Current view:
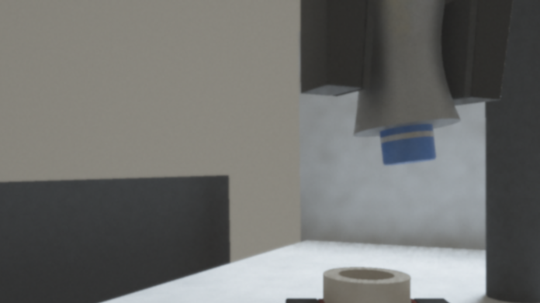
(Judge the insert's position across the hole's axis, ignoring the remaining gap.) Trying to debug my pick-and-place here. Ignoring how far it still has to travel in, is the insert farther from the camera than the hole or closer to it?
Closer

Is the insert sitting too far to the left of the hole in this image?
No

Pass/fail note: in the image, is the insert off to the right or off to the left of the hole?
Off to the right

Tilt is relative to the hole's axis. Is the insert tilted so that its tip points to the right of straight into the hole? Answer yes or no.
yes

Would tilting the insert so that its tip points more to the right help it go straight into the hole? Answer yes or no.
no
